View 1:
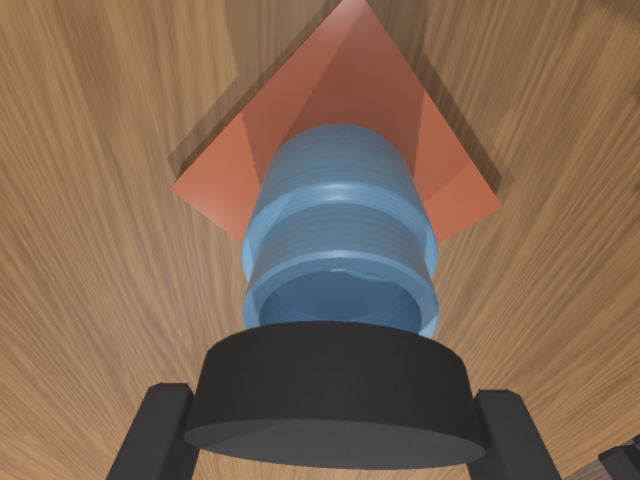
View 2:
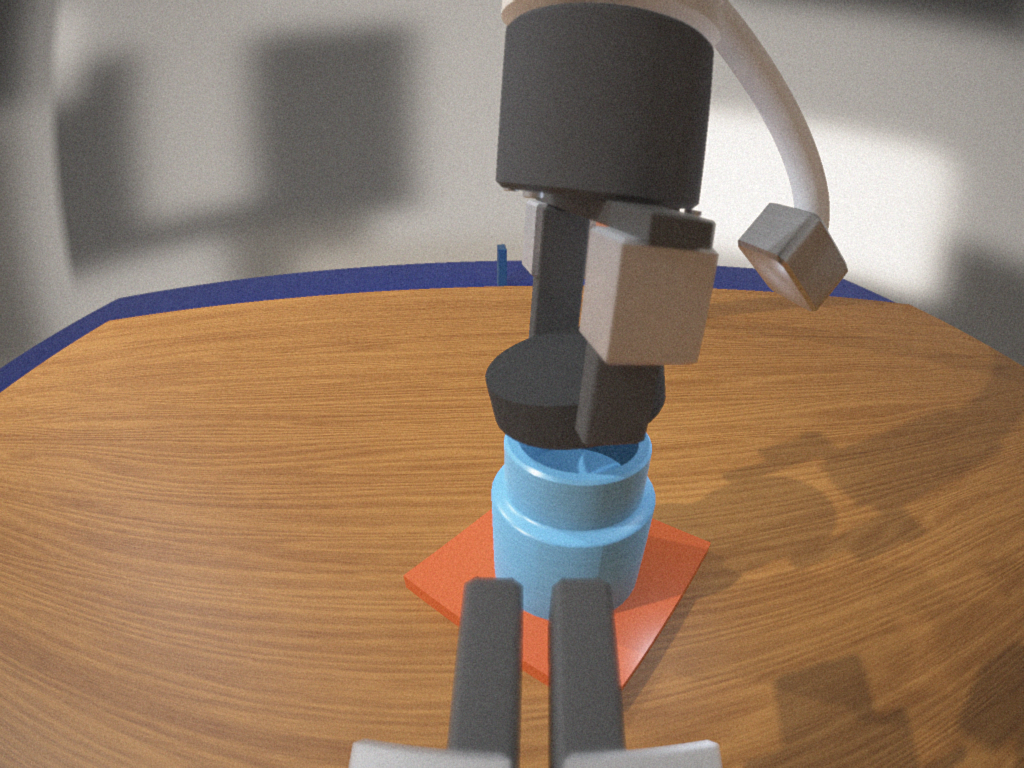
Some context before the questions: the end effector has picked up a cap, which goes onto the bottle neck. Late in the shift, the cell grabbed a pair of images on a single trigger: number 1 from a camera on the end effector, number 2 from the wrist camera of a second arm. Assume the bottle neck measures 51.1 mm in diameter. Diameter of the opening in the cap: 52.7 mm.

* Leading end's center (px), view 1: (332,377)
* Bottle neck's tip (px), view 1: (339,327)
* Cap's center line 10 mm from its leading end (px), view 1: (331,426)
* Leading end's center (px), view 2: (579,399)
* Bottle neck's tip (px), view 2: (578,436)
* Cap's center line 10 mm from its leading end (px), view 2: (575,372)
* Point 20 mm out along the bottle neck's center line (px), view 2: (582,384)
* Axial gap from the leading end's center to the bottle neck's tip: 13.7 mm
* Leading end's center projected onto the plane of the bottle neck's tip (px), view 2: (576,433)
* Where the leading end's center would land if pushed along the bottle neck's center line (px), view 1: (332,328)
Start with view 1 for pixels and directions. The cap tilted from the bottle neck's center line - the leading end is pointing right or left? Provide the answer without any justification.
Right
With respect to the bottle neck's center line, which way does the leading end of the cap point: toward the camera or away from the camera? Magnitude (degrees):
11.3° toward
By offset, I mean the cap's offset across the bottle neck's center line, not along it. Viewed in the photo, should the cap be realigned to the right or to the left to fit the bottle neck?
Right
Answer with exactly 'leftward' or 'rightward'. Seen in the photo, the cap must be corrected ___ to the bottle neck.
rightward
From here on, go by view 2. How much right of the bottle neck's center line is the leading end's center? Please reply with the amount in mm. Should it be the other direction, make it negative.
-0.8
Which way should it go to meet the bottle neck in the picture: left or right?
Right
